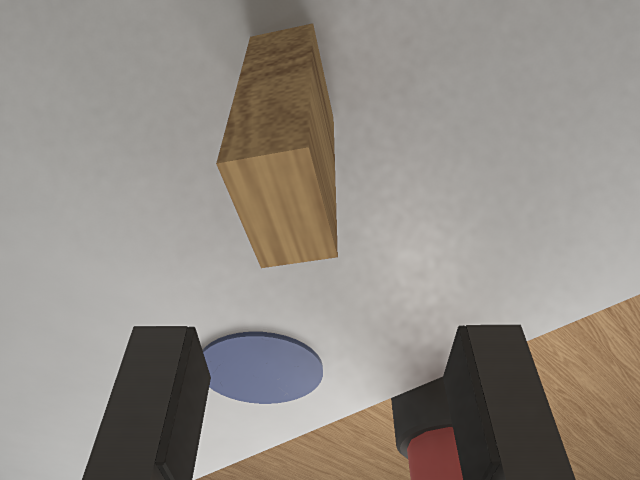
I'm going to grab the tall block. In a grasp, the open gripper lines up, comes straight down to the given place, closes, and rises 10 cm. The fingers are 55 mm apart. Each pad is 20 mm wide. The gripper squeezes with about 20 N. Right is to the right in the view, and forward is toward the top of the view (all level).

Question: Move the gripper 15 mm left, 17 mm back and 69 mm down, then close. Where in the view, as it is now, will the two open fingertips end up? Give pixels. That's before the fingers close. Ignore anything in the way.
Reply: (204, 210) and (362, 209)

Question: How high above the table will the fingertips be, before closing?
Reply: 74 mm

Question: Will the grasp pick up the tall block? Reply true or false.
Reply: true
